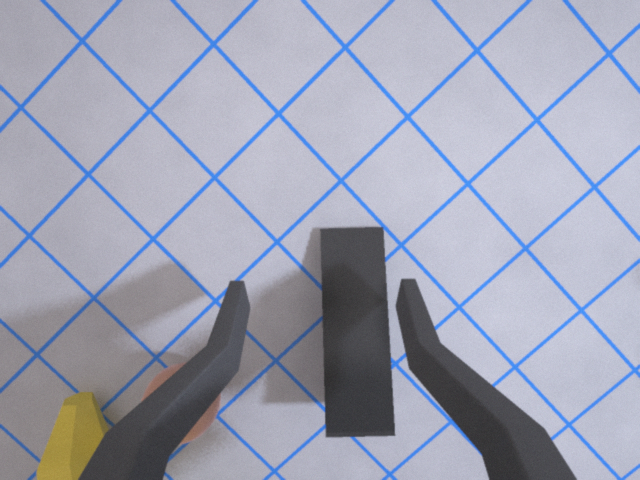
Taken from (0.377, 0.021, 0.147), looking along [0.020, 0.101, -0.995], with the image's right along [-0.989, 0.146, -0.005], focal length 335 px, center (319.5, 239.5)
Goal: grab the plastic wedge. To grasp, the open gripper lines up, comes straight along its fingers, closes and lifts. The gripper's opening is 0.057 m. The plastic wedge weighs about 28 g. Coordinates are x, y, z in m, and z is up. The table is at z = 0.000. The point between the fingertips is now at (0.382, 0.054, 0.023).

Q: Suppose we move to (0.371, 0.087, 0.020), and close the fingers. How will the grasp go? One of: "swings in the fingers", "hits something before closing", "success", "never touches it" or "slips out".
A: success

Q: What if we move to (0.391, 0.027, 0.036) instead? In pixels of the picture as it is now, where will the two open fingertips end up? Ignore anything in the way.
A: (199, 232) and (370, 230)
